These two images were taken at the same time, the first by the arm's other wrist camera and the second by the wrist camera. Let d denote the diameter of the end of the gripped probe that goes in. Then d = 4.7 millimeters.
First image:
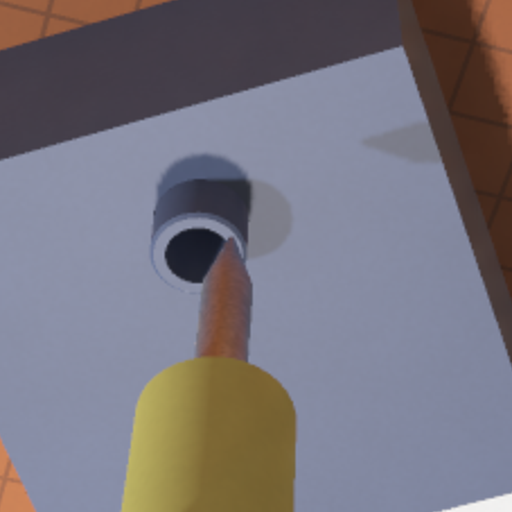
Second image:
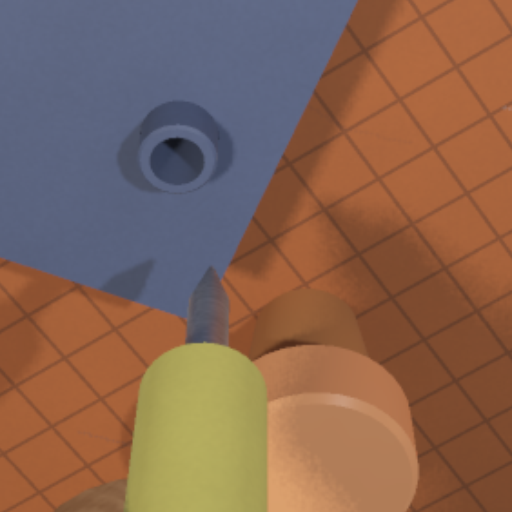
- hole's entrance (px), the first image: (198, 255)
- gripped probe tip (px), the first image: (231, 239)
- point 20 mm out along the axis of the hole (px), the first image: (188, 388)
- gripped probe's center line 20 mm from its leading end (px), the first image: (218, 388)
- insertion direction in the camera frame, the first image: [-0.02, -0.39, 0.92]
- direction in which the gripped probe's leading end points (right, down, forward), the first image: [0.01, -0.42, 0.91]
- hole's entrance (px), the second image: (177, 161)
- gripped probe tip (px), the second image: (211, 268)
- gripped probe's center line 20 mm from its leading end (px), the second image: (204, 374)
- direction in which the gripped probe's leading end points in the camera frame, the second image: [-0.02, -0.32, 0.95]
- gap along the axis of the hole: 9.8 mm
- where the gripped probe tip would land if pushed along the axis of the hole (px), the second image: (213, 221)
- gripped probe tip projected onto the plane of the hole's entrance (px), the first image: (234, 180)
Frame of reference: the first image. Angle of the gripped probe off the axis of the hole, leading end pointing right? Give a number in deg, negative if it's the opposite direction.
1
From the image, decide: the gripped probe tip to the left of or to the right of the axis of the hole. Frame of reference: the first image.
right
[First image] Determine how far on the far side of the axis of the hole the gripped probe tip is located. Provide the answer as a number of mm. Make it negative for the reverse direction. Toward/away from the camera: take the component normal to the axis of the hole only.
-9.2
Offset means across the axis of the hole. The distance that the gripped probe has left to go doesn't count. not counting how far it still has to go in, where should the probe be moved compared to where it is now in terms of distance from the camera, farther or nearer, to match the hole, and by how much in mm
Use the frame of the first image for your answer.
farther, 9.2 mm
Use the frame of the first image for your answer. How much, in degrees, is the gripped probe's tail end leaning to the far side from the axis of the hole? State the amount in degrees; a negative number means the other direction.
2
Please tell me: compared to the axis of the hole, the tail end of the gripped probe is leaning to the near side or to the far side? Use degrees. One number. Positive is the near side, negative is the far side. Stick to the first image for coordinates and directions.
-2
